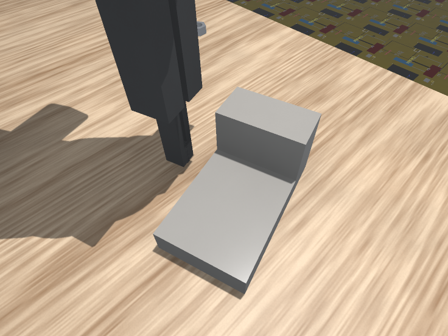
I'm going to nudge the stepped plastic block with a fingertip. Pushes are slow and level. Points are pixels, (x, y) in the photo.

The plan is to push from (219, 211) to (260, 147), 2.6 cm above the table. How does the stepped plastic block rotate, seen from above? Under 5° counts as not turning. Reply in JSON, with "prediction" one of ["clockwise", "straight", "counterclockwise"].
{"prediction": "straight"}
